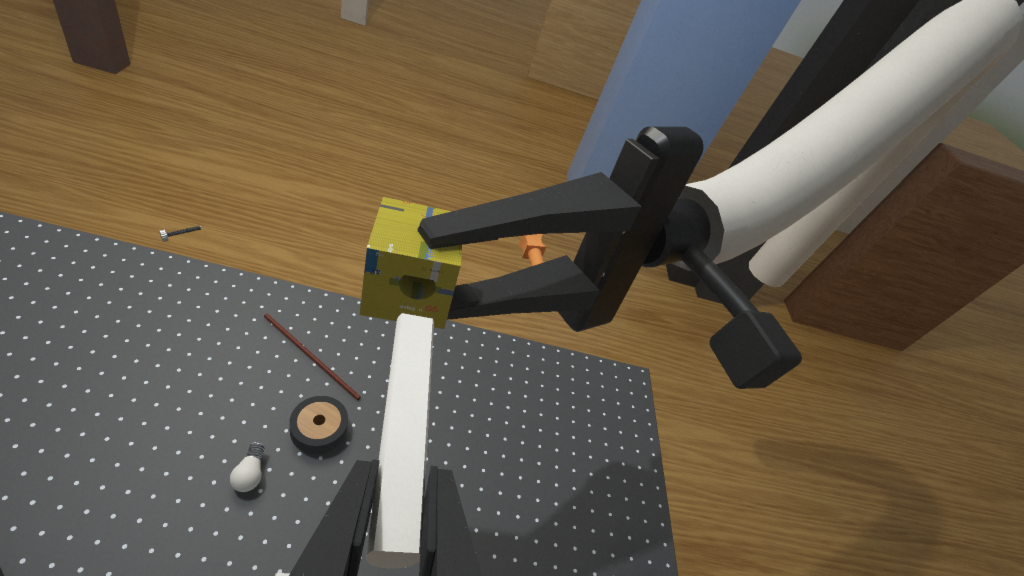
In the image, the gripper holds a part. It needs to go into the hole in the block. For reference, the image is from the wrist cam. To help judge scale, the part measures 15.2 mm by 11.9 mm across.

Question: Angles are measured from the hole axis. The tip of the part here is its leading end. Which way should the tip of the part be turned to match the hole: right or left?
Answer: Right
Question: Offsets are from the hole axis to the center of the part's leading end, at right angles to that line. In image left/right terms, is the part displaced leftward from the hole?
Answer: No
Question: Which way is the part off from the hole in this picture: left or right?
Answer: right
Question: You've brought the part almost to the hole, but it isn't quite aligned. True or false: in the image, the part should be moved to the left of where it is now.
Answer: True
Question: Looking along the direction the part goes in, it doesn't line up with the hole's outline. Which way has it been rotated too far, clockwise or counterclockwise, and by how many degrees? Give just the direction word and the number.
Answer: clockwise 3.5
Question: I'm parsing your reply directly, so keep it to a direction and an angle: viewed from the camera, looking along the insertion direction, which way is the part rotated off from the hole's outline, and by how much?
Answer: clockwise 3.5°
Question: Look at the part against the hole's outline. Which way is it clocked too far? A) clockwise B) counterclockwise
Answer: A
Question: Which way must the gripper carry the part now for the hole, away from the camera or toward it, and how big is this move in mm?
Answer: Away from the camera, 5 mm.
